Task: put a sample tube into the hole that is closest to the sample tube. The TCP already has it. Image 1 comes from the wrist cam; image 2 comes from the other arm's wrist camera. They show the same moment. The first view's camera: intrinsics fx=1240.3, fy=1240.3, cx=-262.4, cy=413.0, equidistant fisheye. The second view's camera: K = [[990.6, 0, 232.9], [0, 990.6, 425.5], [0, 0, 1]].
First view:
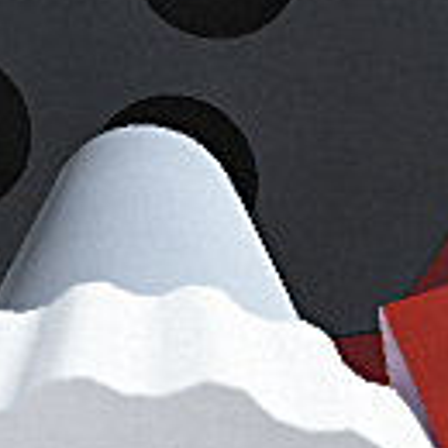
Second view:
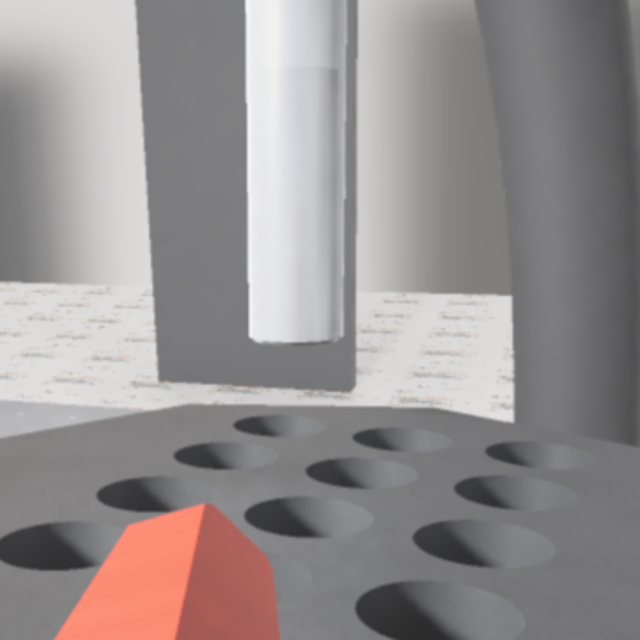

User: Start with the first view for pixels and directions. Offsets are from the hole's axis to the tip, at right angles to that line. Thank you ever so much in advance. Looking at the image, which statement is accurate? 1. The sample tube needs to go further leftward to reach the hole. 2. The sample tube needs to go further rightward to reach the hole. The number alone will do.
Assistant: 2
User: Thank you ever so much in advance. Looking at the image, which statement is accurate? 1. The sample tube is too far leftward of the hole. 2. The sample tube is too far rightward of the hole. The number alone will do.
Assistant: 1
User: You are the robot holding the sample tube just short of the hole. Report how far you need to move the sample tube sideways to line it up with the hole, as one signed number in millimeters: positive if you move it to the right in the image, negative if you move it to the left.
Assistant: +3.5 mm
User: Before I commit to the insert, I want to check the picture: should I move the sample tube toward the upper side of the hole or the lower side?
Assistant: Move it toward the upper side in the picture.
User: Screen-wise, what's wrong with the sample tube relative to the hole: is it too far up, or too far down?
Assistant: It's too far down on the screen.
